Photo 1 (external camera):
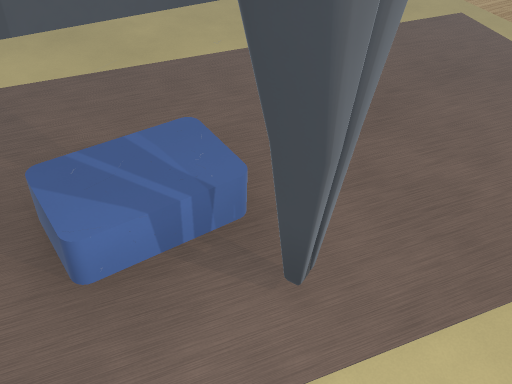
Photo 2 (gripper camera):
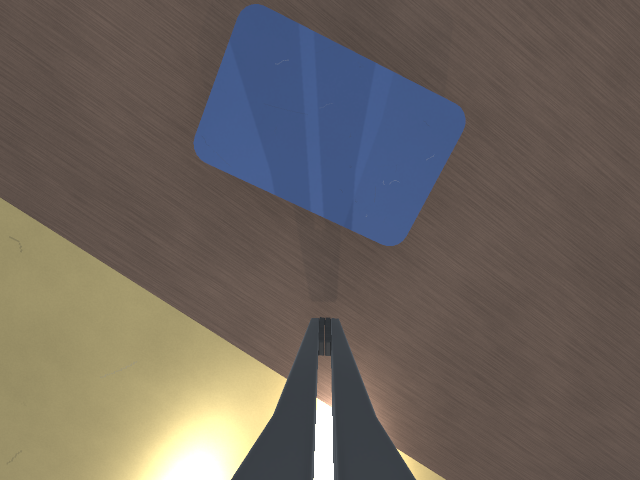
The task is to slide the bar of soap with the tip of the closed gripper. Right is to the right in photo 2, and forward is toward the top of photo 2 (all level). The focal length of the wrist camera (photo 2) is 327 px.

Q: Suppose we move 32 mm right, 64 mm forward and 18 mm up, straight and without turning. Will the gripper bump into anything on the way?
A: Yes
